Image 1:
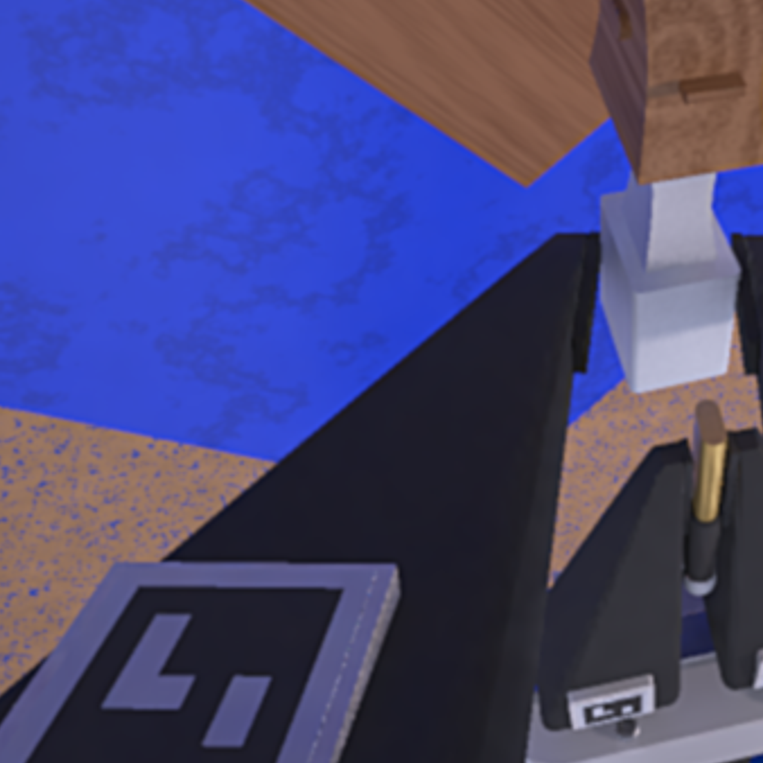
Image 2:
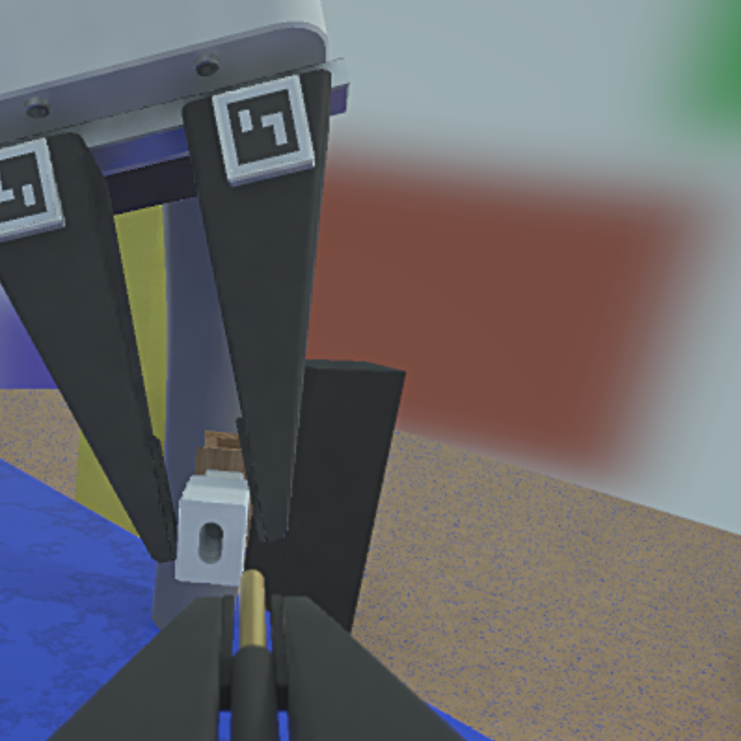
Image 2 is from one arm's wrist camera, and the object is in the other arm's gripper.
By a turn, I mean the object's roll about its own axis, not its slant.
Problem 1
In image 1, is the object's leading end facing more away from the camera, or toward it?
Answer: Away
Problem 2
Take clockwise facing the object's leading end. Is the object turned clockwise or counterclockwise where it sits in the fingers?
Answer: Clockwise
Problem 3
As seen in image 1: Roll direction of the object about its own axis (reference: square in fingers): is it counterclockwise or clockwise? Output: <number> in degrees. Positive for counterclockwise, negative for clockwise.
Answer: 17
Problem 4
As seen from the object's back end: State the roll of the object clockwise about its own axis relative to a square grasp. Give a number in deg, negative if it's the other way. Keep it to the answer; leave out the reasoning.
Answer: -17
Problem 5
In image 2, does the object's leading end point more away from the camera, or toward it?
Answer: Toward
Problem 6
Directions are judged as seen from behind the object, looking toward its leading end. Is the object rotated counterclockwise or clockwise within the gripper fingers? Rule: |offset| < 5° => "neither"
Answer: Counterclockwise
